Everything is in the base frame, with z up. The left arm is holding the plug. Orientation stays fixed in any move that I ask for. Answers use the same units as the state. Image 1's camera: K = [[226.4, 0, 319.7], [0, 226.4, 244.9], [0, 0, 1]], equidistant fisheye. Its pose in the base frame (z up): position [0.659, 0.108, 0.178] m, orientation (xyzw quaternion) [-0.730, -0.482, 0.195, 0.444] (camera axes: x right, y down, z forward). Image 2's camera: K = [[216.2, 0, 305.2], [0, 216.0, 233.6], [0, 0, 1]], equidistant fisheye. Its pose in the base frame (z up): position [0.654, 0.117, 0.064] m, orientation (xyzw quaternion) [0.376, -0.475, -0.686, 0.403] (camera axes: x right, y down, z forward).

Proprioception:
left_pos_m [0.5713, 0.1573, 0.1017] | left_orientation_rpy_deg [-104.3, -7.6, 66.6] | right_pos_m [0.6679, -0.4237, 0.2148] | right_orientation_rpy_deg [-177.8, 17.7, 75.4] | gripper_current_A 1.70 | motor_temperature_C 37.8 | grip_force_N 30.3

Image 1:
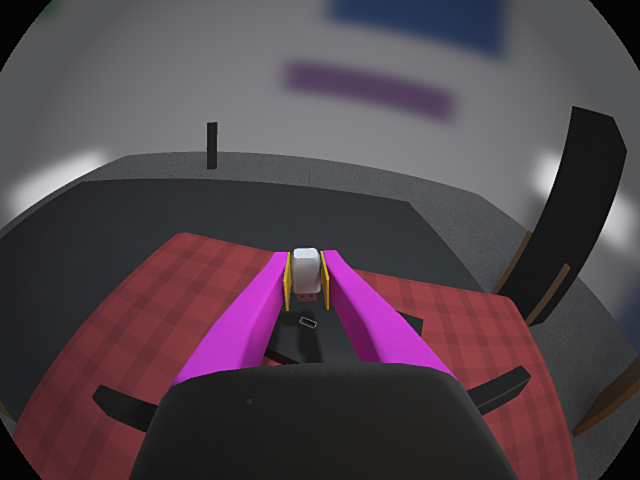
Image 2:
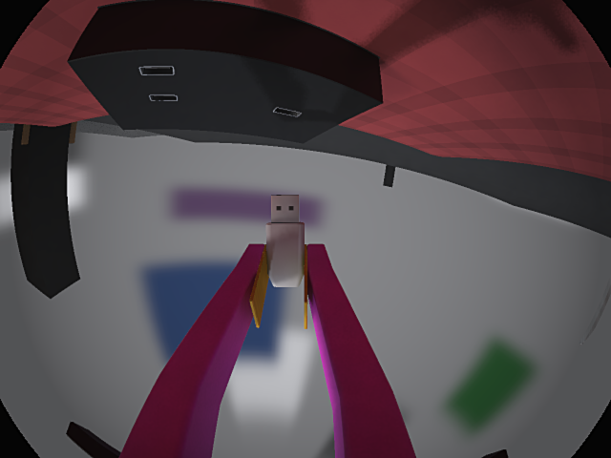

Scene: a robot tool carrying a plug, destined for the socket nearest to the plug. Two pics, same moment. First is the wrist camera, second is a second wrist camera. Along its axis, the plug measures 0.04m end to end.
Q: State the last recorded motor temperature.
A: 37.8 C

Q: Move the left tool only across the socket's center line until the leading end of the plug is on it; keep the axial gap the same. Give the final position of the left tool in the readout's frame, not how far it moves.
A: [0.5684, 0.1606, 0.1026]
